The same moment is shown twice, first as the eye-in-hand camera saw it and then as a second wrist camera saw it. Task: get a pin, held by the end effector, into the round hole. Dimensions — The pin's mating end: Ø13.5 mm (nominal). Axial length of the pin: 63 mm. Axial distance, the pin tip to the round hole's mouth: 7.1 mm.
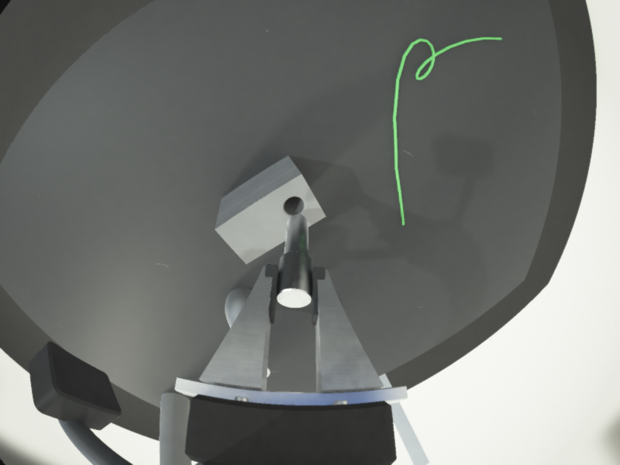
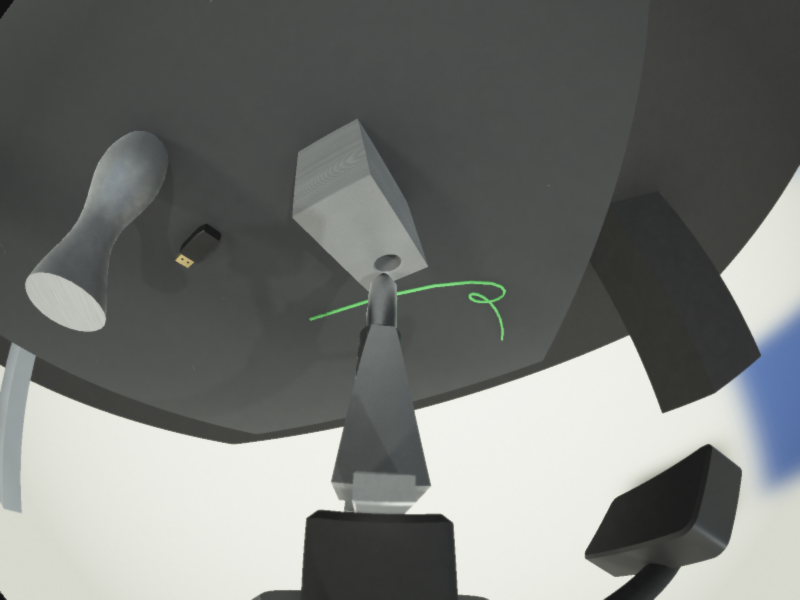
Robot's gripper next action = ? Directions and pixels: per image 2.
Tilt the pin's back end 9° right and 16° farther from the camera, pivoting on its tip. Move the pin 0.0035 m right and 0.0006 m closer to the camera. Then guide it straight in.

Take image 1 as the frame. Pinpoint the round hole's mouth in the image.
(294,206)

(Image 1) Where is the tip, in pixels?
(298,215)

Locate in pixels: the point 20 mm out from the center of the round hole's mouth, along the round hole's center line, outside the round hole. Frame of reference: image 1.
(300,220)

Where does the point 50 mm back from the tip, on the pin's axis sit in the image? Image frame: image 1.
(295,277)

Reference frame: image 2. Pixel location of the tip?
(383,277)

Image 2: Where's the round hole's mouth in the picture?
(388,264)

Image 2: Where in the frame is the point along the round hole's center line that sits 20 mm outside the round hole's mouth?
(395,296)

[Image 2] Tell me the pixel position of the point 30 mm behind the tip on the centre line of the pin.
(381,320)

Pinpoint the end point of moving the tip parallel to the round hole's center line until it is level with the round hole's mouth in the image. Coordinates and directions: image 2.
(381,266)

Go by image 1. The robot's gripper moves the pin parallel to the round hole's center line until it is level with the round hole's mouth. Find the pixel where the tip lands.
(296,210)

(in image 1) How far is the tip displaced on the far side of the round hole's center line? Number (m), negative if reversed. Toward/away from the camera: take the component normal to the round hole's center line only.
0.0036

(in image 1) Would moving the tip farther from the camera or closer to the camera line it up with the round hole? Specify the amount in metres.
Closer, 0.0036 m
